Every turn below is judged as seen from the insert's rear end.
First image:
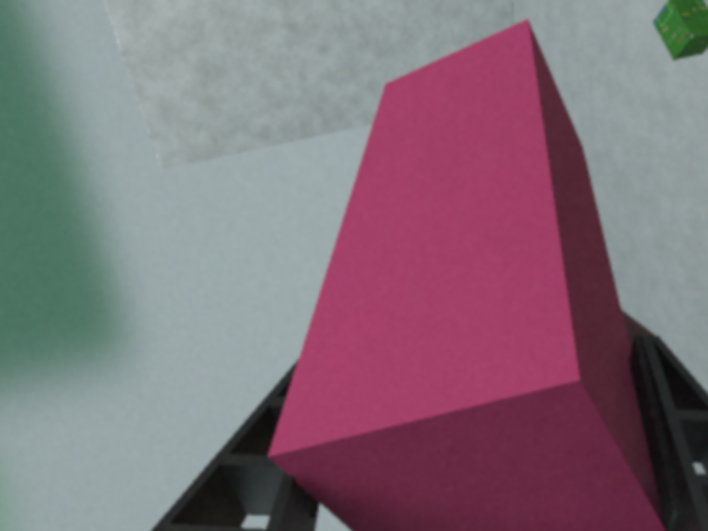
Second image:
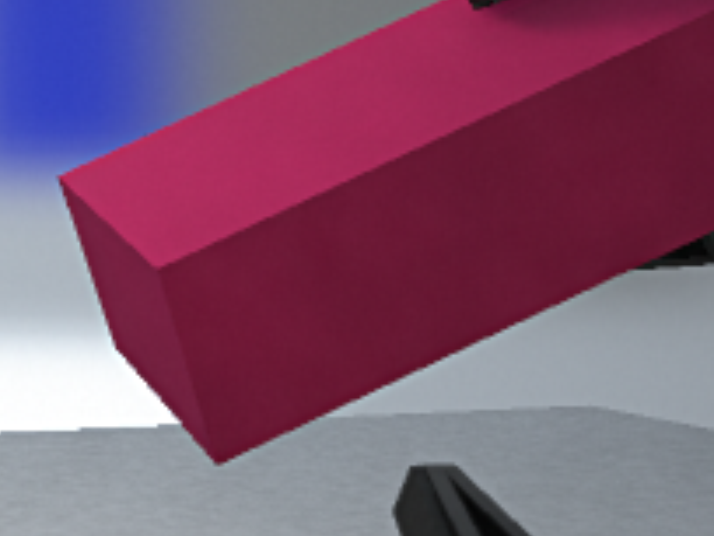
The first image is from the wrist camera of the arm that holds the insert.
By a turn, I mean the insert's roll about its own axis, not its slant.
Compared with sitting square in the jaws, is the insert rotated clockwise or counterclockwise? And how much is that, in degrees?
Counterclockwise, 24 deg
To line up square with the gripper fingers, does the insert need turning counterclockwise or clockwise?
Clockwise
